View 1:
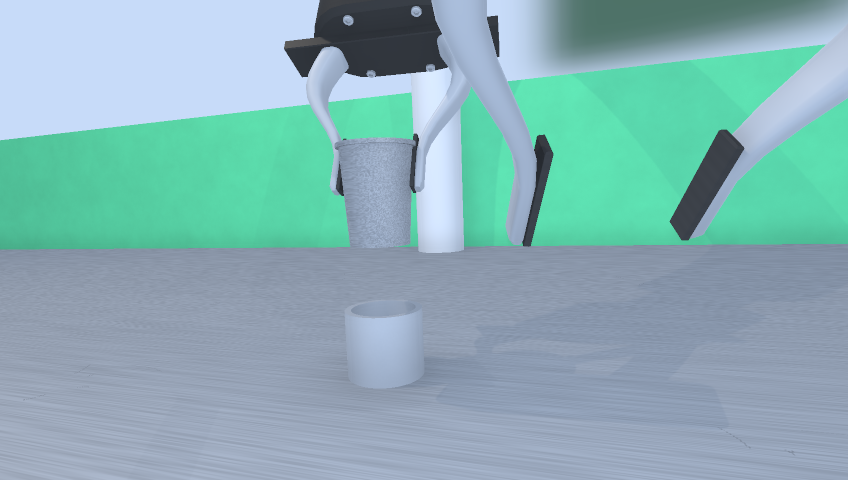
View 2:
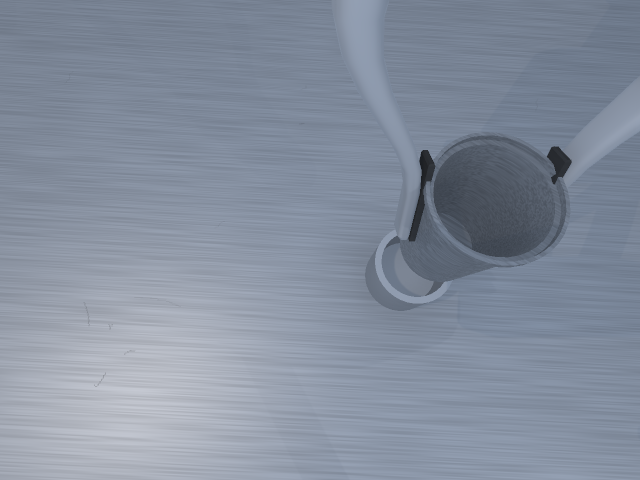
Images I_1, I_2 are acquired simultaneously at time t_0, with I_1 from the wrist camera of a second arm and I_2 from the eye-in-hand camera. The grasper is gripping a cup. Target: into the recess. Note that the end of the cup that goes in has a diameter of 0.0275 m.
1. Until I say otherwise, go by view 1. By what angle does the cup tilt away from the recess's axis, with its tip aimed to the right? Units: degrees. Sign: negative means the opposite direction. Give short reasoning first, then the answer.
Tip at (380, 244)
30 mm back along its center line: (377, 178)
If it were straight, that would be at (377, 178)
The difference has a component of 0.0 px to the right
At about 2.22 px/mm, that's 0.0 / 2.22 = 0.0 mm
Its rear end leans asin(0.0 / 30) = 0° that way
So: 0
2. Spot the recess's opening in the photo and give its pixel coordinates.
(383, 307)
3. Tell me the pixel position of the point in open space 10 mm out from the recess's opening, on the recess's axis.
(382, 286)
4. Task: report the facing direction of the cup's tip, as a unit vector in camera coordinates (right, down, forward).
[0.04, 0.99, 0.10]
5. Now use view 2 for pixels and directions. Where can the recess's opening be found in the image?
(414, 263)
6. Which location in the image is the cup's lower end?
(436, 245)
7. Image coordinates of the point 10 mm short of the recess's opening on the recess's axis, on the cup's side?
(421, 258)
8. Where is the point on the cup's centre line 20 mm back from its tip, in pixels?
(457, 228)
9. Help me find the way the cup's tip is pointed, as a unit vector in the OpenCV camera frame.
[-0.02, 0.29, 0.96]
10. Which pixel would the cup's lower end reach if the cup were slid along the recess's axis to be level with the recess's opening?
(414, 263)
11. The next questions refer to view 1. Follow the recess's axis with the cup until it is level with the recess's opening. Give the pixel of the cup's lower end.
(383, 307)
